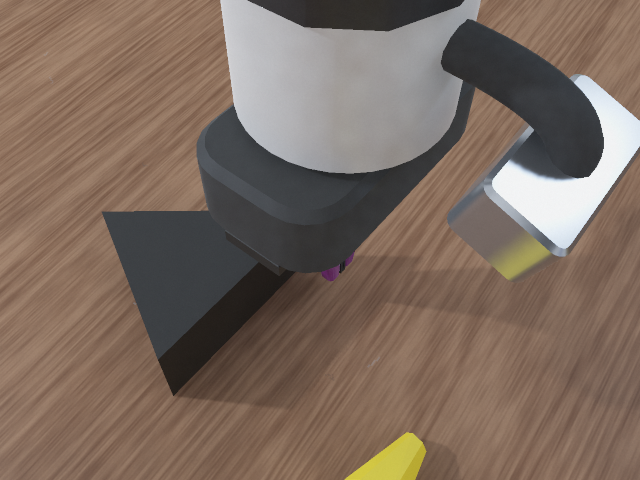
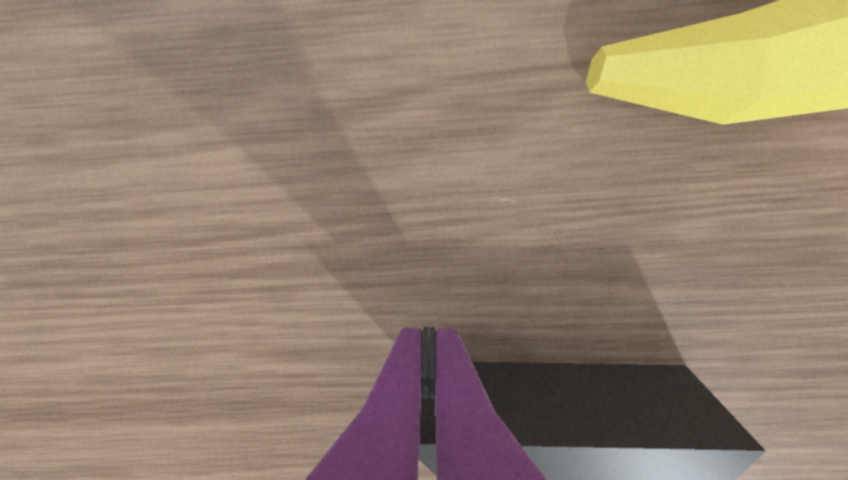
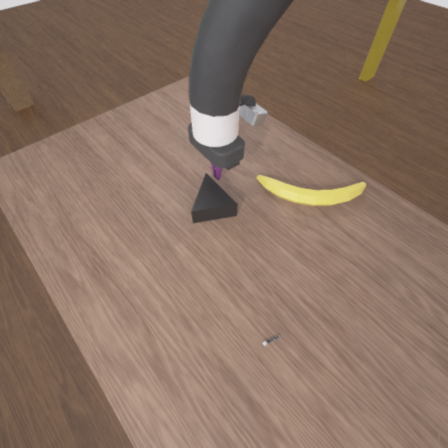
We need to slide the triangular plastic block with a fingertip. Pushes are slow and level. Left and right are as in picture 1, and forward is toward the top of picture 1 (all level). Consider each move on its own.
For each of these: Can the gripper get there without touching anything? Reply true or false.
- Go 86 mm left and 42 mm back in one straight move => false
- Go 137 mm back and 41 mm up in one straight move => true
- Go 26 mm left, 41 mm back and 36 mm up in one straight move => true
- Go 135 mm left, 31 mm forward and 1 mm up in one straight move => false
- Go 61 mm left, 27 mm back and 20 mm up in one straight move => false
